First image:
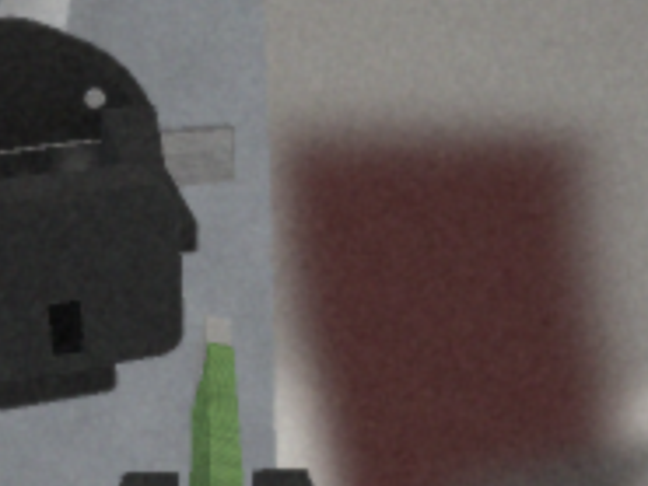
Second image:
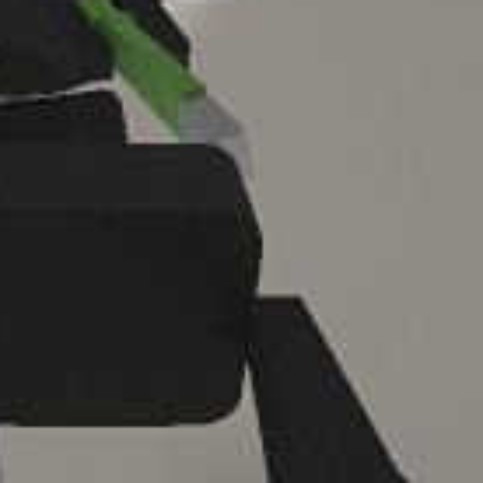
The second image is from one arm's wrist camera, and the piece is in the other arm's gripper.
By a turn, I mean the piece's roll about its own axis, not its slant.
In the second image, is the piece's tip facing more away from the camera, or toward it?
Toward

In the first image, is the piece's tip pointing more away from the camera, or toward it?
Away

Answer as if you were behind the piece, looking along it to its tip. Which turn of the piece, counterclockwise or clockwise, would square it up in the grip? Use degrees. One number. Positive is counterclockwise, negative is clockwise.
15
